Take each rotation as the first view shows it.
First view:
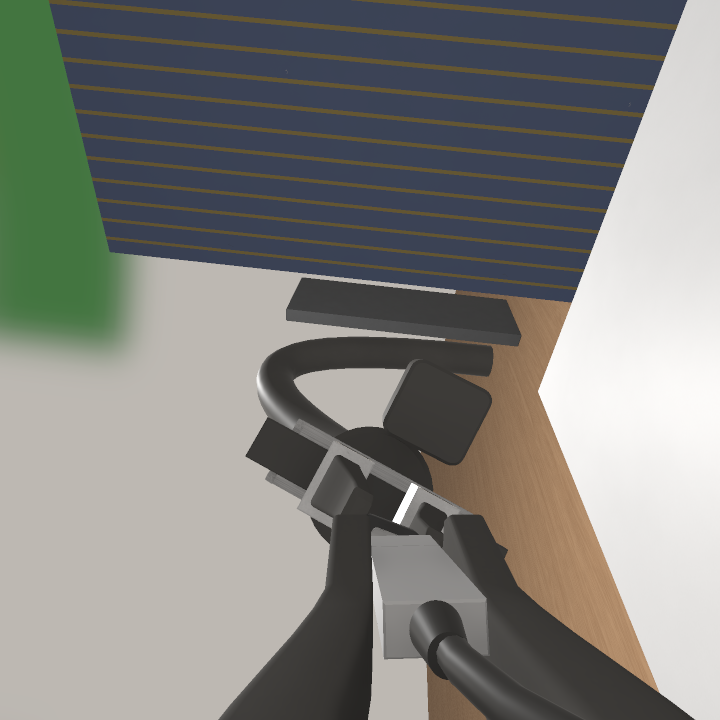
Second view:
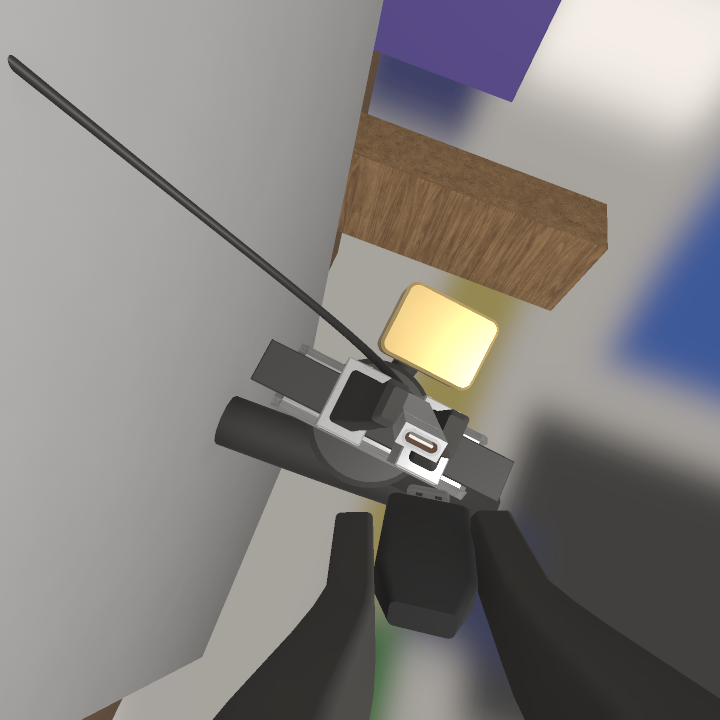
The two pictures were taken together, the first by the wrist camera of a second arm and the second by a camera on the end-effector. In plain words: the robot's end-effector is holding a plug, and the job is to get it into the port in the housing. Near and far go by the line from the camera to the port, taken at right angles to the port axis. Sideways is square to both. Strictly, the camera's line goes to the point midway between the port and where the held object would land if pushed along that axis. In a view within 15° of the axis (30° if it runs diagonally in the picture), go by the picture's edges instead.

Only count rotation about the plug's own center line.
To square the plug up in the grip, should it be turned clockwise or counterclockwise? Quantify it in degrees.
8 deg clockwise
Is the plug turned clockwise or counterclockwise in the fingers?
Counterclockwise
